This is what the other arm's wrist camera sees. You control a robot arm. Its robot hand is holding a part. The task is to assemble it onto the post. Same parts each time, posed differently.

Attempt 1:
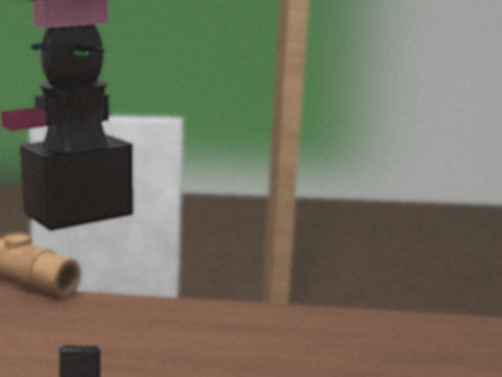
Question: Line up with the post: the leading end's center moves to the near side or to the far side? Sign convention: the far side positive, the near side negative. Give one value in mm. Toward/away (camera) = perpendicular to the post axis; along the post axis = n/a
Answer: -8.6
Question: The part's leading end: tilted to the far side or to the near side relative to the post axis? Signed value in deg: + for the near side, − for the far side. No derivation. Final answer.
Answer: -4
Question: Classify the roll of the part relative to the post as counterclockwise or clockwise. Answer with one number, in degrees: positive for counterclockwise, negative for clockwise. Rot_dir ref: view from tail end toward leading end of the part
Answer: 29
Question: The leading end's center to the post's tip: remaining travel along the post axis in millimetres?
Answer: 22.5 mm

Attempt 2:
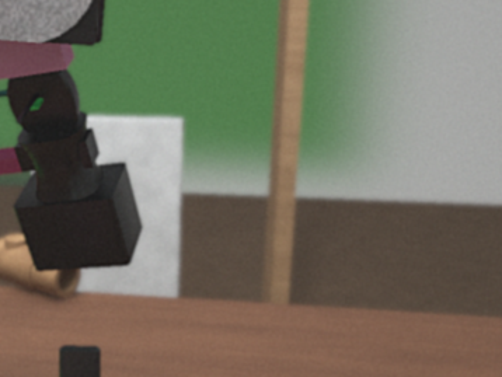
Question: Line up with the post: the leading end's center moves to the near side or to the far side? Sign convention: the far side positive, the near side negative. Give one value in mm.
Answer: -0.1
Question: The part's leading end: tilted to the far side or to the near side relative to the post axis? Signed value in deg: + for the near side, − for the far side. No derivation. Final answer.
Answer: -16
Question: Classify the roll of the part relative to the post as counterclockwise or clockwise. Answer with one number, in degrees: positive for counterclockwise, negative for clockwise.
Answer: -16
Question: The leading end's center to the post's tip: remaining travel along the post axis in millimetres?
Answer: 18.4 mm

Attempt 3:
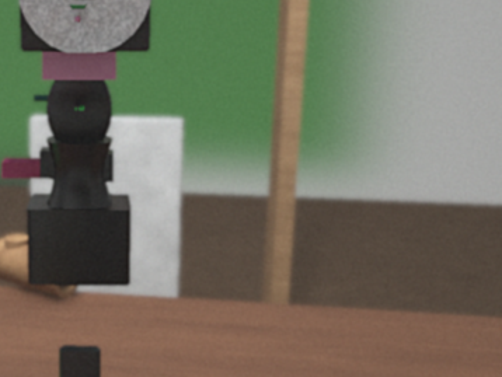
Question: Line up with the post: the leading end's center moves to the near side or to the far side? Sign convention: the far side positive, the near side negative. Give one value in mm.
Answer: 0.0
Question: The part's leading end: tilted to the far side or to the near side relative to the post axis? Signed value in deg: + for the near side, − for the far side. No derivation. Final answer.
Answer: 0
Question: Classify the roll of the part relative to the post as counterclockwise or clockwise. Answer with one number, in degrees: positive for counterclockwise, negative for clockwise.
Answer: 0
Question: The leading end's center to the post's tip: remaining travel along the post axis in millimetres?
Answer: 13.7 mm

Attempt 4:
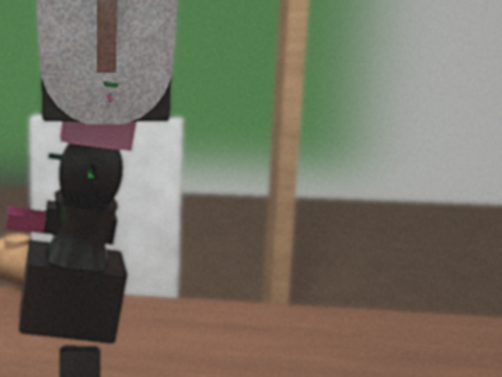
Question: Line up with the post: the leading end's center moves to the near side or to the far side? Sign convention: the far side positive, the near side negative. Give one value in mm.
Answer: -2.3
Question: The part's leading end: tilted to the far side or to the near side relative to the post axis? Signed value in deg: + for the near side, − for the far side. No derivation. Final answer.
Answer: -5
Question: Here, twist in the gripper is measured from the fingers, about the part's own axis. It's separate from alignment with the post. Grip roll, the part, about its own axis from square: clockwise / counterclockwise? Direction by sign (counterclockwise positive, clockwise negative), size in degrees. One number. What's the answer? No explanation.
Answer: 5
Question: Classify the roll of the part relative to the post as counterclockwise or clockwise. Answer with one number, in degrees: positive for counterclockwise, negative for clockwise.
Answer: 5
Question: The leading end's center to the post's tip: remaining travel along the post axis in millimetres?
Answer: 3.4 mm

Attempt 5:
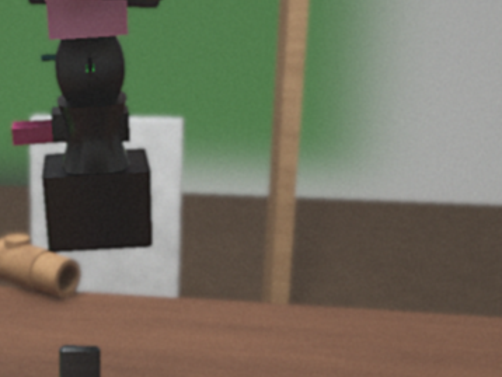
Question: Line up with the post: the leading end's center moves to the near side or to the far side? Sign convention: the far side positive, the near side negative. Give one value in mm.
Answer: 2.2
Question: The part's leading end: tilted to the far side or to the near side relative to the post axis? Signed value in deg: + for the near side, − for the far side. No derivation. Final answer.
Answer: -9
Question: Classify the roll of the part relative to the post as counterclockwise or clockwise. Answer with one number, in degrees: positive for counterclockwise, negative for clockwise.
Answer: 1
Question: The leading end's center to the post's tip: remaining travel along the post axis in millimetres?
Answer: 21.5 mm

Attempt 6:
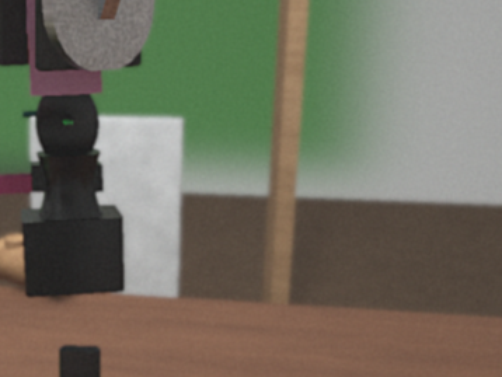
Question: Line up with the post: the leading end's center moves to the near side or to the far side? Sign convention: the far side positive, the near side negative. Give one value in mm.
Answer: -2.5
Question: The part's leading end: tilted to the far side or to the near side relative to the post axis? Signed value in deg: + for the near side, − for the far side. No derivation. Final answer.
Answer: 2
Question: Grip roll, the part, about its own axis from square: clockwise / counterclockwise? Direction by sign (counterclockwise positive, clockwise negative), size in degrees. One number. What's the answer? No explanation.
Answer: -32
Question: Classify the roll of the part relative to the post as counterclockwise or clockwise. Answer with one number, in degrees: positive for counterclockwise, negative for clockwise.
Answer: 6
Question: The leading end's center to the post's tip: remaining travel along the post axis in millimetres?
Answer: 10.9 mm

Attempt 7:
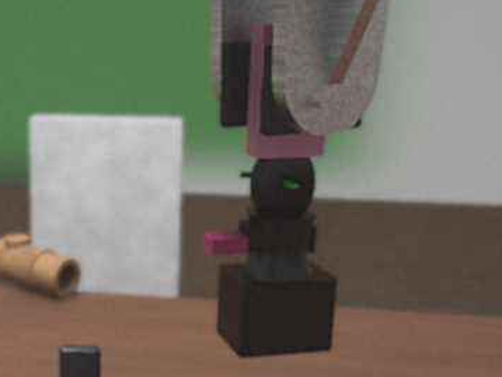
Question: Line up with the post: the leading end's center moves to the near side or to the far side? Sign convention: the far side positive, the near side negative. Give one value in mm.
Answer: -5.1
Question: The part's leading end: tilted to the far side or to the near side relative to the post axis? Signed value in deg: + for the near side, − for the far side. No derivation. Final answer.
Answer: 0
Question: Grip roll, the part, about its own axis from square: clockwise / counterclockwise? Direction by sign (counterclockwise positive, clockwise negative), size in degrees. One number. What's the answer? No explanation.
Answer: -18
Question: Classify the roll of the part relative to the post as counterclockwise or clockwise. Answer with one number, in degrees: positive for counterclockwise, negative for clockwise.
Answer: 12
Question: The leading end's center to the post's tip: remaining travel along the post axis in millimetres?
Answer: 0.7 mm

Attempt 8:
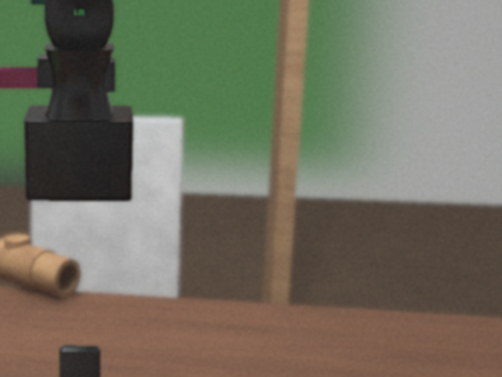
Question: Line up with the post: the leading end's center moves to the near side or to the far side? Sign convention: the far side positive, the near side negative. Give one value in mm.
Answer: 1.9
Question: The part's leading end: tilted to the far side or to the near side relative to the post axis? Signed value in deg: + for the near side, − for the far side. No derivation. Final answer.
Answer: -6
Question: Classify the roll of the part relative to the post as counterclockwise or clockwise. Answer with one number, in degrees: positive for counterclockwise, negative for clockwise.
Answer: 0
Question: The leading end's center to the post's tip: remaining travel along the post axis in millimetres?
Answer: 29.5 mm
